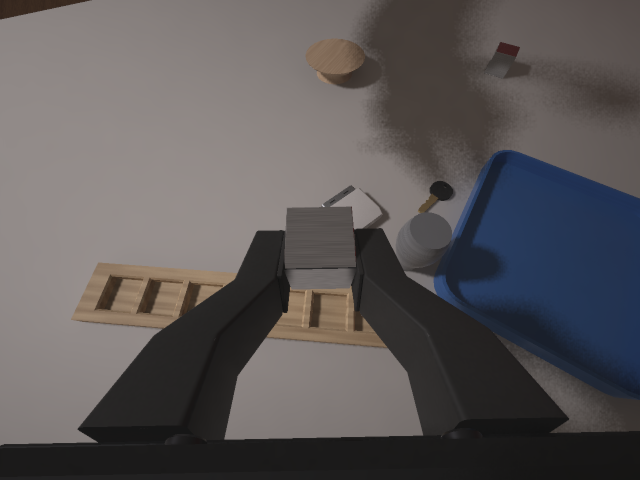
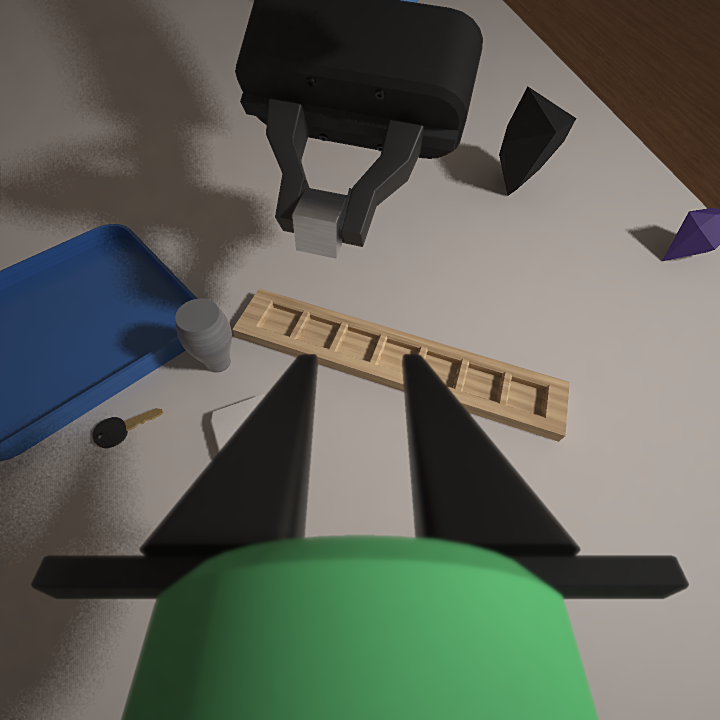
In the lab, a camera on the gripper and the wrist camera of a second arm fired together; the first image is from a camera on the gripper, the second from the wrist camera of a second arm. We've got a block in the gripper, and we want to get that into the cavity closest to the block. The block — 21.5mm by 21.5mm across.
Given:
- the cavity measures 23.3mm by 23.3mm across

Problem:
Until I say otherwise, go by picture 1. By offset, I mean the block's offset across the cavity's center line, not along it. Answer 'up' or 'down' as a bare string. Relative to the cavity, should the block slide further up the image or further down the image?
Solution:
down

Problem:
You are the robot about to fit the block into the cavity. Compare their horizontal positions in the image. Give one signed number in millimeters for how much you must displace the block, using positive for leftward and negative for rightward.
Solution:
-5.9 mm

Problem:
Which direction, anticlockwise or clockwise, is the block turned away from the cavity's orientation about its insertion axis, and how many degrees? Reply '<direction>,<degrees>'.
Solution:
anticlockwise,6

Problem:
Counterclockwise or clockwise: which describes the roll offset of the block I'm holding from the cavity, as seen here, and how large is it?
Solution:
Counterclockwise, 6°.

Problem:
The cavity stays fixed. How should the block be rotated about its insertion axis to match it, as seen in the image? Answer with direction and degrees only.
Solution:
clockwise 6 degrees
